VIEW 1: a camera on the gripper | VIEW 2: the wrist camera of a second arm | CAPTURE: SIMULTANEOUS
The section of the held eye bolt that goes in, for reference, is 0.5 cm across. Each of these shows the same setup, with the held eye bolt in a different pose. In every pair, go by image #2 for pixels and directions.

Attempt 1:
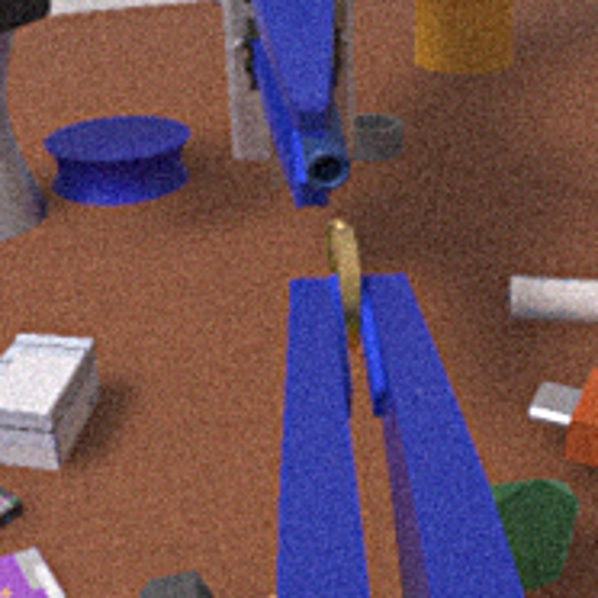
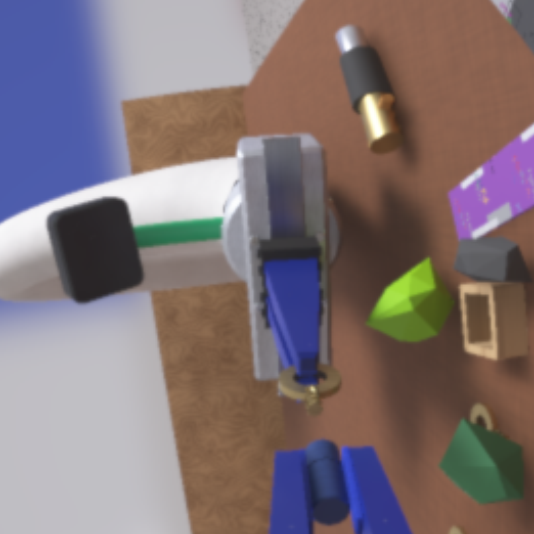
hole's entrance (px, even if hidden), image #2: (321, 452)
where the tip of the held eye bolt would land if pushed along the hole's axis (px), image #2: (321, 452)
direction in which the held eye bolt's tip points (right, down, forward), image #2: [-0.05, 0.54, -0.84]

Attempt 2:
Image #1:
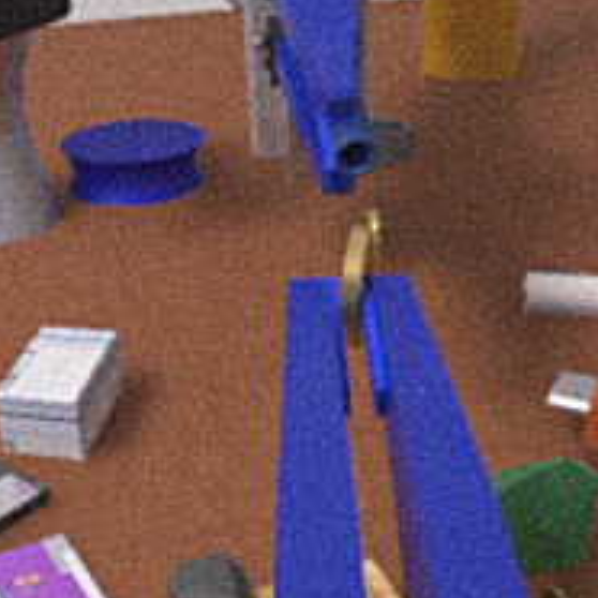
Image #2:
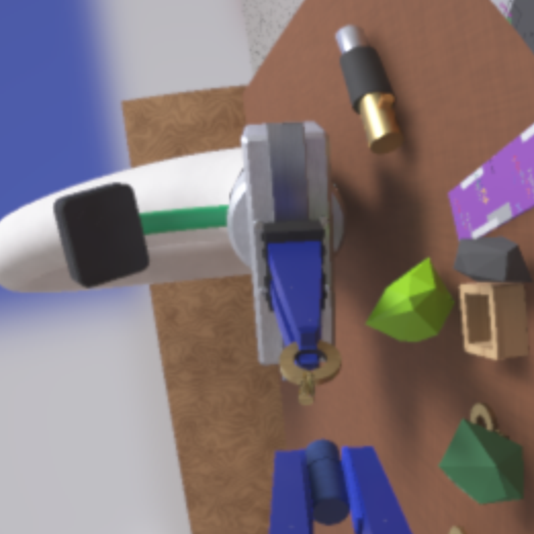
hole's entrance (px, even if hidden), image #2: (321, 452)
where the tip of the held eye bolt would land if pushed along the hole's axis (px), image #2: (313, 453)
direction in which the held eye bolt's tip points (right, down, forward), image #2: [-0.18, 0.73, -0.66]

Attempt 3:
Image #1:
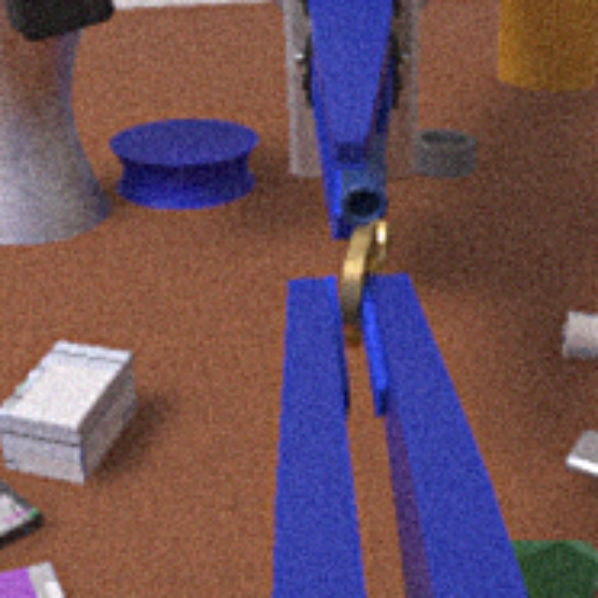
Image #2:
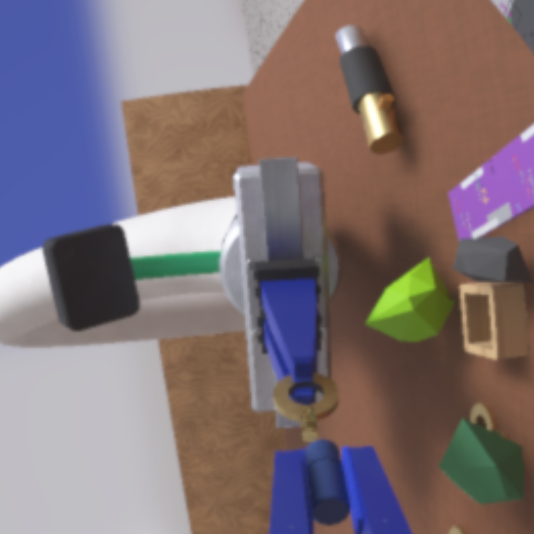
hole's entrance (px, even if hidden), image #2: (321, 452)
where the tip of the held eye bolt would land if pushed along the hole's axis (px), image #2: (314, 461)
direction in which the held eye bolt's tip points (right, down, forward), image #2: [-0.03, 0.69, -0.73]
